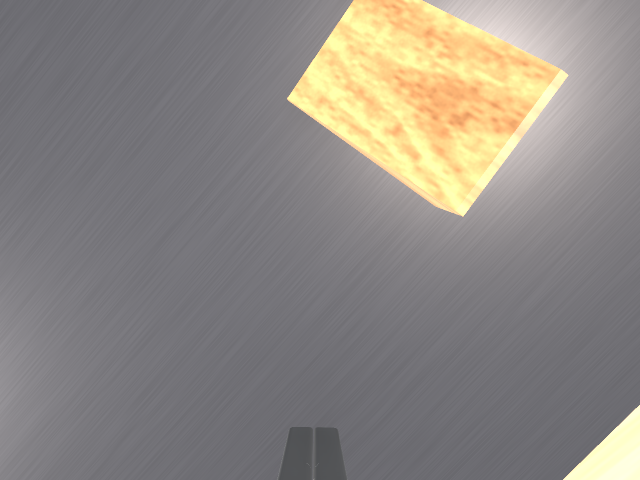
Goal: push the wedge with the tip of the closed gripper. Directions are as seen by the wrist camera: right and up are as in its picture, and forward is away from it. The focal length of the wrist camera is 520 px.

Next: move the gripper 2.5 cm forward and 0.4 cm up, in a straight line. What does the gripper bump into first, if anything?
The table

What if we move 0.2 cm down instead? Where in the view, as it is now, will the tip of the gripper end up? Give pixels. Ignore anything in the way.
[313, 442]
